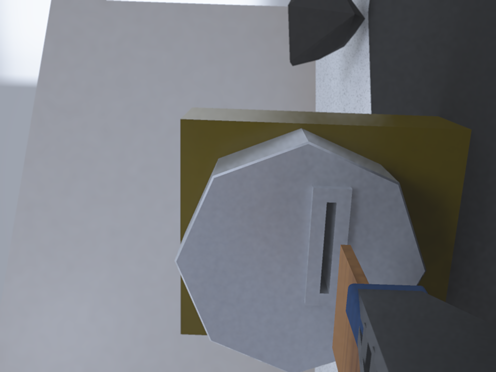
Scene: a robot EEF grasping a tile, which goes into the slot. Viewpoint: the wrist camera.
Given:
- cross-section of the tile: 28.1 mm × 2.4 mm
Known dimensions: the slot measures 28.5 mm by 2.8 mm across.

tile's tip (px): (341, 297)
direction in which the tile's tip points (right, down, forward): [0.03, -0.23, 0.97]
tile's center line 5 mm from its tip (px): (344, 306)
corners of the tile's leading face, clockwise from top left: (340, 244), (350, 244), (341, 347), (332, 347)
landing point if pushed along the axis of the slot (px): (329, 261)
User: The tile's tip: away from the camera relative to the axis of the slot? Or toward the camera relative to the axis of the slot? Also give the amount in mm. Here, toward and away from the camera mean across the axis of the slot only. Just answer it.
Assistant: away, 3.8 mm
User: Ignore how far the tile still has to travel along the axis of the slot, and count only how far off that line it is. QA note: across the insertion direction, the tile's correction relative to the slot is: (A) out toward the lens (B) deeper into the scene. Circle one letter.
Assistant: A
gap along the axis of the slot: 22.1 mm
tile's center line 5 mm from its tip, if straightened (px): (344, 307)
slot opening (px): (327, 249)
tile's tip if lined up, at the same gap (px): (339, 283)
